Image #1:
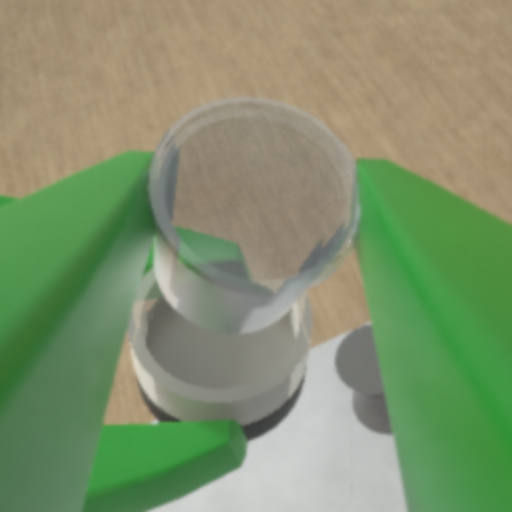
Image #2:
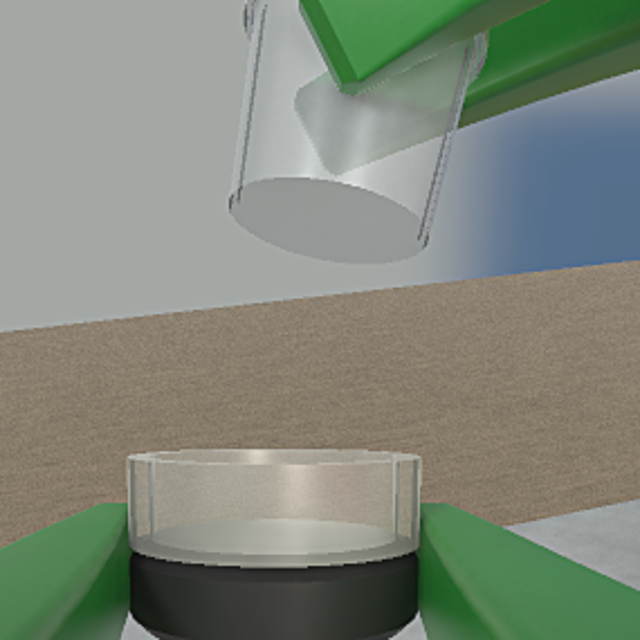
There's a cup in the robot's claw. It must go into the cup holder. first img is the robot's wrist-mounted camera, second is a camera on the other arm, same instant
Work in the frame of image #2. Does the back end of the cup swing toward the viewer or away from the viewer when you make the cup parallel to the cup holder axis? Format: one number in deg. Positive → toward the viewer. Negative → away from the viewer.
11
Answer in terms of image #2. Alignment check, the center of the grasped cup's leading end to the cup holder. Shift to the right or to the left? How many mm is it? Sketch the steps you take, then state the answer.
Leading end at [327, 225], cup holder at [273, 455]
Gap along the axis ≈ 31.9 mm
Pushed straight in, it lands at [325, 454]
Its miss has a component of 52.0 px to the right
Scale that way ≈ 6.98 px/mm
Offset = 52.0 / 6.98 = 7.4 mm
Answer: 7.4 mm left
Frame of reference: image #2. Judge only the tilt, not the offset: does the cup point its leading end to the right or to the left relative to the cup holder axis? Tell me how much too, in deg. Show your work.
Leading end at [327, 225]
10 mm back along its center line: [341, 155]
If it were straight, that would be at [328, 149]
The difference has a component of 13.3 px to the right
At about 7.22 px/mm, that's 13.3 / 7.22 = 1.8 mm
Its back end leans asin(1.8 / 10) = 10° that way, so its leading end points to the left
Answer: 10° left
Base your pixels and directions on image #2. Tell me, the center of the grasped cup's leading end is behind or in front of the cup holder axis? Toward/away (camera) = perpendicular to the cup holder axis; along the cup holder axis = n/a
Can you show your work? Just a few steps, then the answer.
Image #2: leading end at [327, 225], cup holder at [273, 455]
Image #1: leading end at [229, 260], cup holder at [219, 316]
Let g be the gap along the axis, d the offset away from image #2's camera, and s the offset to the right in image #2
s ≈ 7.4 mm
In image #2 it looks 32.0 mm out along the axis: 1.0 g + 0.05 d = 32.0
In image #1 it looks 2.1 mm across the axis (right is positive): 1.0 d - 0.1 s = 2.1
Solving: g = 31.9 mm, d = 2.8 mm
Answer: behind
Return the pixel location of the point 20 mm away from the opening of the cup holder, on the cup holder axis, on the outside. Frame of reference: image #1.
[218, 264]
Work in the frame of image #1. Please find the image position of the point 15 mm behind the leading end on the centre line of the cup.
[244, 225]
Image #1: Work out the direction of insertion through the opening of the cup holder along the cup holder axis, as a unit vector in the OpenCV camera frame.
[0.00, 0.66, 0.75]
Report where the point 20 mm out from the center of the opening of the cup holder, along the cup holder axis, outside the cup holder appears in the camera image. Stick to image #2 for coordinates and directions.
[273, 310]
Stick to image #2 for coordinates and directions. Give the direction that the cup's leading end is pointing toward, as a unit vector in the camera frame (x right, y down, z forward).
[-0.19, 0.98, -0.03]
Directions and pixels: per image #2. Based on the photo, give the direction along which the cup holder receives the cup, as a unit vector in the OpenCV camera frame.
[0.00, 0.99, 0.15]
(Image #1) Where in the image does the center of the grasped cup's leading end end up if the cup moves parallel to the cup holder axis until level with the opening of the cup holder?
[230, 346]
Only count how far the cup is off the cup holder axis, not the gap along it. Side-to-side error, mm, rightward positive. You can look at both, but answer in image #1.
2.2 mm
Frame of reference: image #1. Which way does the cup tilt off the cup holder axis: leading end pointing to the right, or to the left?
left
